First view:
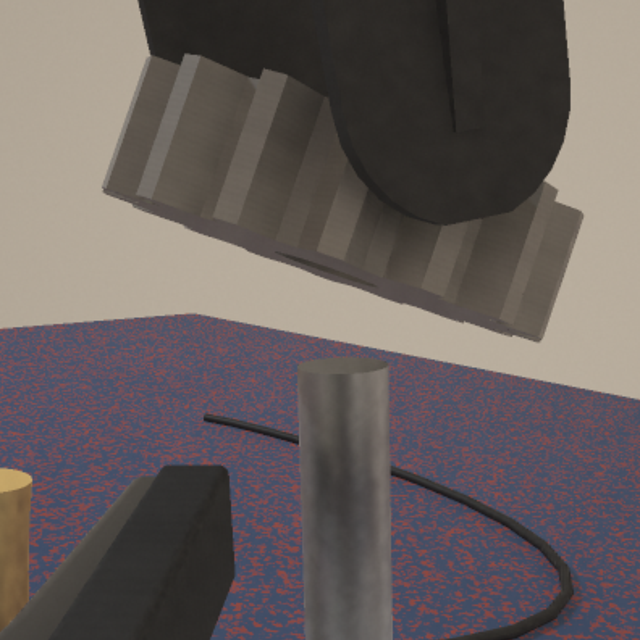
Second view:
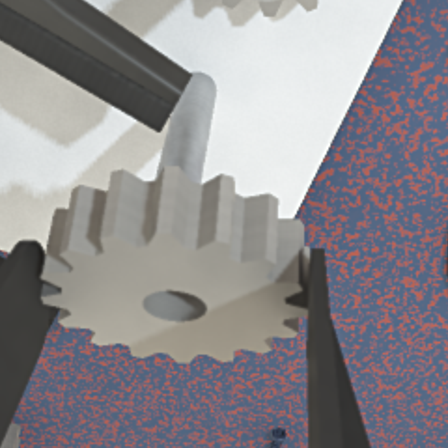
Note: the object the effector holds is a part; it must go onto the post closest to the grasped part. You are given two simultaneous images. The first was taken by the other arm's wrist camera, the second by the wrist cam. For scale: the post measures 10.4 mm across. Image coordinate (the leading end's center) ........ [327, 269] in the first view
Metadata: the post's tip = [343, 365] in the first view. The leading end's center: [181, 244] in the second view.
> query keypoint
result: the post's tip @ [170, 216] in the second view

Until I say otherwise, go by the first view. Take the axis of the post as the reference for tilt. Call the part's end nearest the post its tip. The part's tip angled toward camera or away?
toward
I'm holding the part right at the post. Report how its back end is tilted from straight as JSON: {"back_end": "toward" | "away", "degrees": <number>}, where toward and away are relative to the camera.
{"back_end": "away", "degrees": 8}
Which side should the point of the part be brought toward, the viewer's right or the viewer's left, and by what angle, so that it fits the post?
The viewer's right, 20°
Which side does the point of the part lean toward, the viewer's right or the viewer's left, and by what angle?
The viewer's left, 20°
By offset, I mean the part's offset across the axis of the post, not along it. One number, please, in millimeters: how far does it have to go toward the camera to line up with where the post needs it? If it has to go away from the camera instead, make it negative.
+3.2 mm
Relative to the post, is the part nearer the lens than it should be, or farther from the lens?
Farther
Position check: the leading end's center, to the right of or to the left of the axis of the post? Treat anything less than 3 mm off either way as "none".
none
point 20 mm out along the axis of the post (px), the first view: [339, 187]
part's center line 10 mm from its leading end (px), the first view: [355, 187]
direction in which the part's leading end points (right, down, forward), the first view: [-0.32, 0.95, -0.02]
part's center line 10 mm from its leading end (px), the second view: [176, 287]
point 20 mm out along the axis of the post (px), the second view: [158, 273]
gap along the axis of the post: 10.6 mm
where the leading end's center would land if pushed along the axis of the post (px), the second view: [187, 215]
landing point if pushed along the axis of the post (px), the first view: [329, 360]
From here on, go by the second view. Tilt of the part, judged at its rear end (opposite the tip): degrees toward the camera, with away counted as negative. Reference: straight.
-21°
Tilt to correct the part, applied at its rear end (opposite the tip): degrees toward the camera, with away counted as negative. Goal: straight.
21°
